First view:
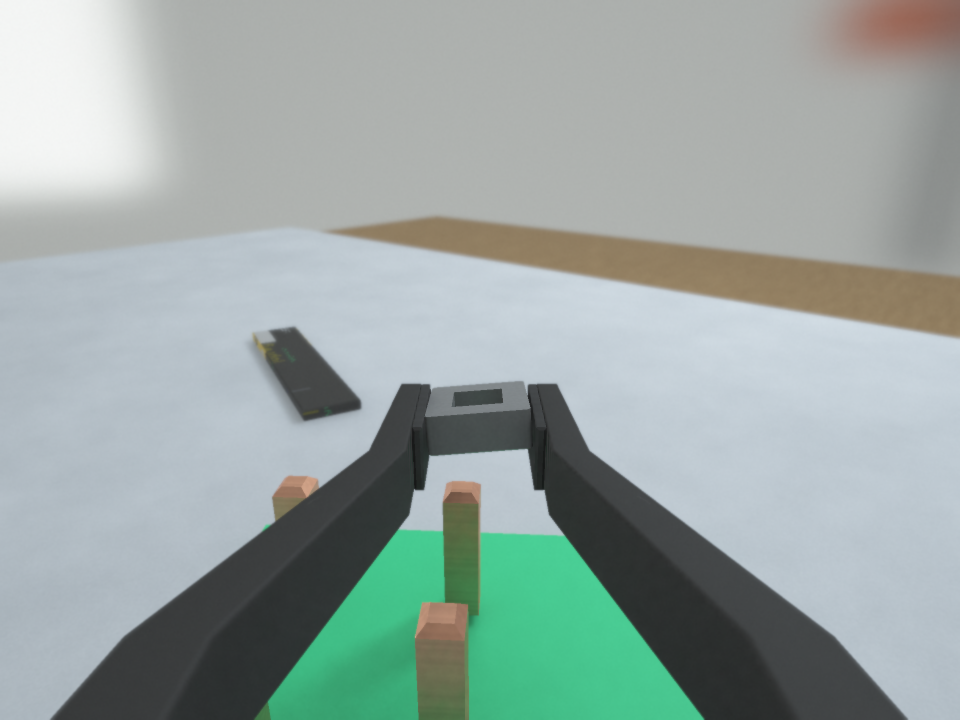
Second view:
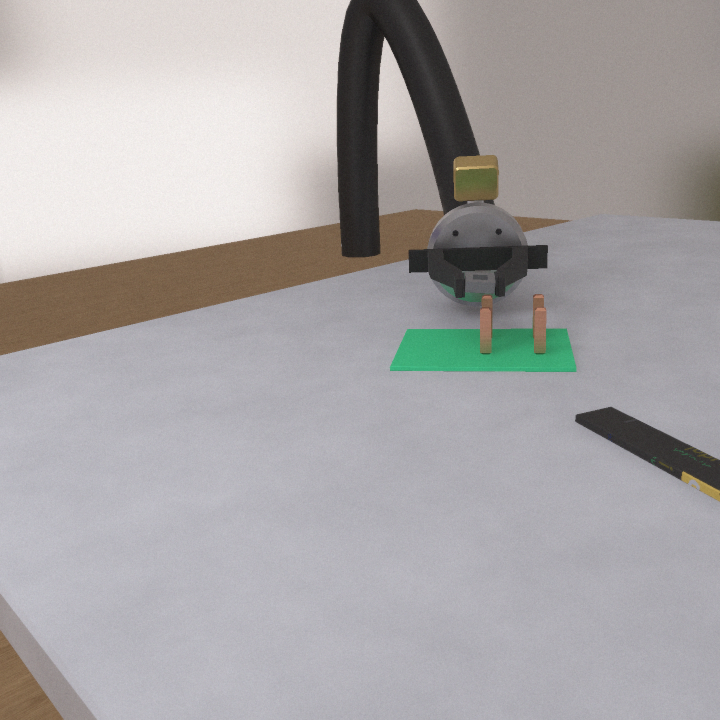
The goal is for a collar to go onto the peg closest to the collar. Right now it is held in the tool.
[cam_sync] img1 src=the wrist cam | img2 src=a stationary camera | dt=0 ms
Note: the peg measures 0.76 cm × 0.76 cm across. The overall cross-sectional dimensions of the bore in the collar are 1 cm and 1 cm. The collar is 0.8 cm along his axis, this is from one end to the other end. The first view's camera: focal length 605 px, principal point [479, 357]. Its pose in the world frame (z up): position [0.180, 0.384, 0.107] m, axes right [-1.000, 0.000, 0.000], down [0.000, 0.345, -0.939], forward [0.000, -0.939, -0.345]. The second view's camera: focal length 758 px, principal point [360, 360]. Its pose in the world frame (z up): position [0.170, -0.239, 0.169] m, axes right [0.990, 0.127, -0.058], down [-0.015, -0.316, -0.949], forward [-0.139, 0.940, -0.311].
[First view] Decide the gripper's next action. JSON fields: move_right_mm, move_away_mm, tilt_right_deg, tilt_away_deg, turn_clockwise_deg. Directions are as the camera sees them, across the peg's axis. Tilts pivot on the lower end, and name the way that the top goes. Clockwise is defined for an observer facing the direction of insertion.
{"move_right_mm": -4.0, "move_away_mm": 1.9, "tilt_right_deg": 5, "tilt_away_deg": -7, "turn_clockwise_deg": 3}
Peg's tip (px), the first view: [462, 486]
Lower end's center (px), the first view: [480, 434]
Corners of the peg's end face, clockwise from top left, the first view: [452, 480], [472, 481], [471, 492], [450, 491]
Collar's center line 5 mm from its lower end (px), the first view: [478, 411]
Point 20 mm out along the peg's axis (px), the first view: [461, 401]
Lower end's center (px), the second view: [479, 288]
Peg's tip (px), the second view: [485, 307]
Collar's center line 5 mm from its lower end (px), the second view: [479, 281]
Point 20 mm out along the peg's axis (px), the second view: [485, 279]
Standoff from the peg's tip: 13 mm
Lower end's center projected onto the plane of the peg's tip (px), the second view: [479, 307]
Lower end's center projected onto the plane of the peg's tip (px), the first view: [480, 491]
